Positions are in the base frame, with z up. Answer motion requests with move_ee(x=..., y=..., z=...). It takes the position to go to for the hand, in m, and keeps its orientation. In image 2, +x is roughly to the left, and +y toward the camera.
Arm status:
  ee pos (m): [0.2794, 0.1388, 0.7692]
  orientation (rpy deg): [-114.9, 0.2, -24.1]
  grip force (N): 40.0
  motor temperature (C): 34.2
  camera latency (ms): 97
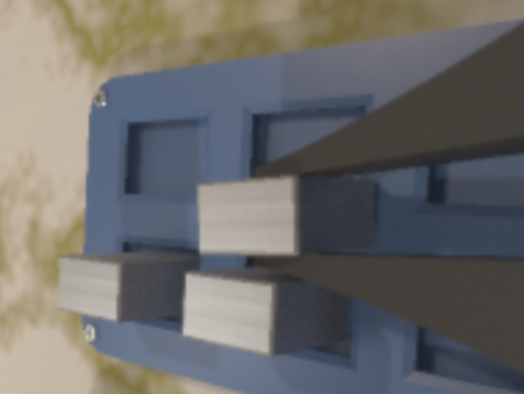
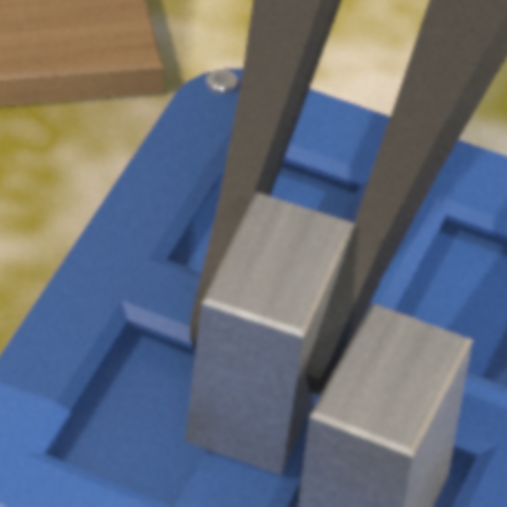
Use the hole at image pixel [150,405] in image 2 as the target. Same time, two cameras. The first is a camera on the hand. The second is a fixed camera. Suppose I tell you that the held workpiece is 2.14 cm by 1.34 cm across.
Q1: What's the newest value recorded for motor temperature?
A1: 34.2 C
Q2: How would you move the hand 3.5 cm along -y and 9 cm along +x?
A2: move_ee(x=0.3694, y=0.1038, z=0.7692)
